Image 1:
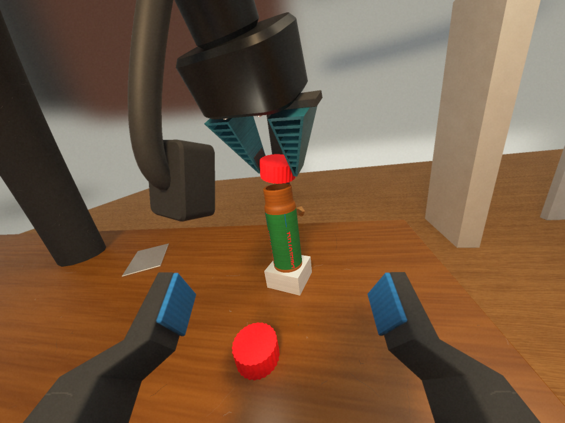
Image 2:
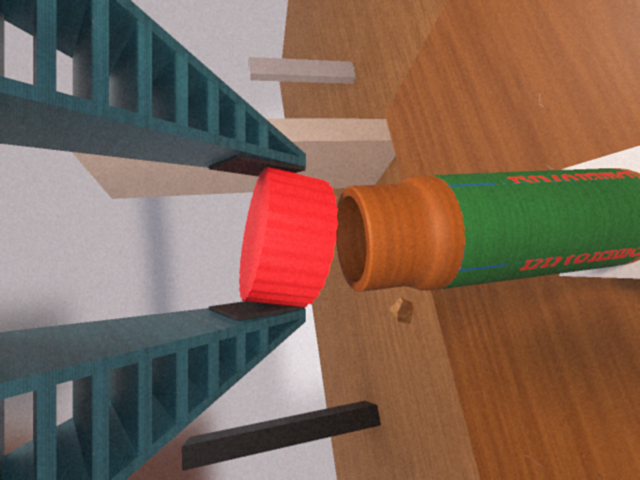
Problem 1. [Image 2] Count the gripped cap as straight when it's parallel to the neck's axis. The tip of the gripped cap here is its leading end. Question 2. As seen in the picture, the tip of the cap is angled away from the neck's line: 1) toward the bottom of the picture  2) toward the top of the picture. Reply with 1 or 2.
1
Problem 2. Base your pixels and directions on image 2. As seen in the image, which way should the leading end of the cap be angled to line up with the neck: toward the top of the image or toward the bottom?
top
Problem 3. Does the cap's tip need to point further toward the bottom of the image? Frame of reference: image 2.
No
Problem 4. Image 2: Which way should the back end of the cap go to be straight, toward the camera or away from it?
Away from the camera, by 7°.
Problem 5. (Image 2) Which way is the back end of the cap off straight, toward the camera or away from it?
Toward the camera, by 7°.
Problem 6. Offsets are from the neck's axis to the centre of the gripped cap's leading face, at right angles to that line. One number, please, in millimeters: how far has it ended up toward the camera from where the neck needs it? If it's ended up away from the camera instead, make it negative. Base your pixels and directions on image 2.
-4.5 mm
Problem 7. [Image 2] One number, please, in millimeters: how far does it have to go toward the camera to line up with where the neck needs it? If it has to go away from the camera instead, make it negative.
+4.5 mm
